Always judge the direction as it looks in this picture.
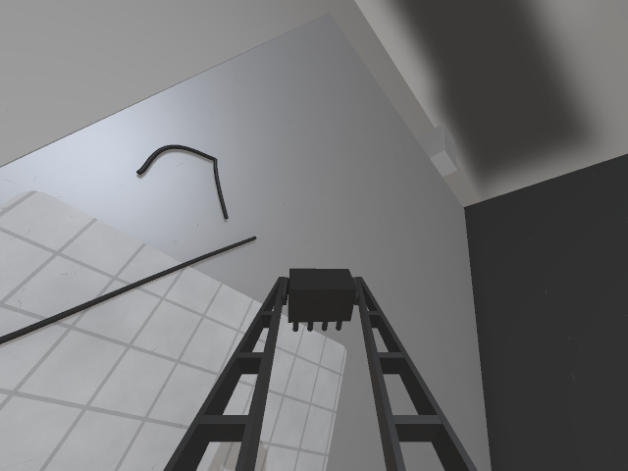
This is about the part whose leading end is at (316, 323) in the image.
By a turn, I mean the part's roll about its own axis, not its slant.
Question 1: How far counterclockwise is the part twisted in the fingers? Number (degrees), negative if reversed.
+7
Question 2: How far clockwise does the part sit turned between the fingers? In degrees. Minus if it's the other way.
-7
